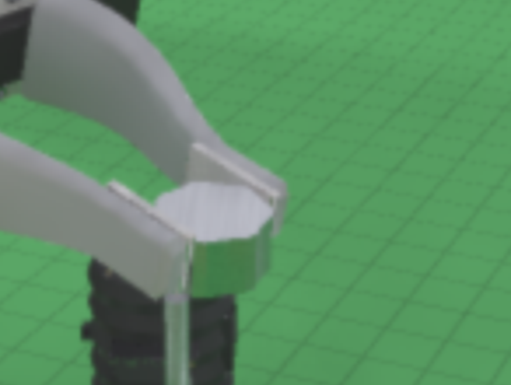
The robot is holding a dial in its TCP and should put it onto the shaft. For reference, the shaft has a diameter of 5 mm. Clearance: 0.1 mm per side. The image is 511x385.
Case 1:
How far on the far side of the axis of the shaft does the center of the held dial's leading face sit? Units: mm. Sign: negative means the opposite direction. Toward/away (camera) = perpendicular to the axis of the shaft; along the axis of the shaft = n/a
-5.3

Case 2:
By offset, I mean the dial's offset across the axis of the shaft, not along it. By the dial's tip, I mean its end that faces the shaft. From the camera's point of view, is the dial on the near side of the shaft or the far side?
The near side.

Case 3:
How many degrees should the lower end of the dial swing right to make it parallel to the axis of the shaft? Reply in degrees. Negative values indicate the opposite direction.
2

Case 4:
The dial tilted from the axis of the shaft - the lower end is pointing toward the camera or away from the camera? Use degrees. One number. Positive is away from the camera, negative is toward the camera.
6

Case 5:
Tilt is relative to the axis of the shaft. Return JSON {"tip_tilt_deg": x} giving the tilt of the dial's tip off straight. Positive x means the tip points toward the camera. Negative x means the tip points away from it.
{"tip_tilt_deg": -6}

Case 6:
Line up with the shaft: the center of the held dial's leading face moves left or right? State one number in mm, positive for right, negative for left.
-7.2

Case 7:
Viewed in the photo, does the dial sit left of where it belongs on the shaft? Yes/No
No
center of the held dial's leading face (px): [210, 266]
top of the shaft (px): [176, 297]
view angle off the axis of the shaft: 63°
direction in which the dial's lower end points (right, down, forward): [-0.02, 0.90, 0.44]
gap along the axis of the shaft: 9.8 mm
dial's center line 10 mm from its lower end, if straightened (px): [210, 222]
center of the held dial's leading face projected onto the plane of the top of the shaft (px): [211, 308]
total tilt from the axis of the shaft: 6°
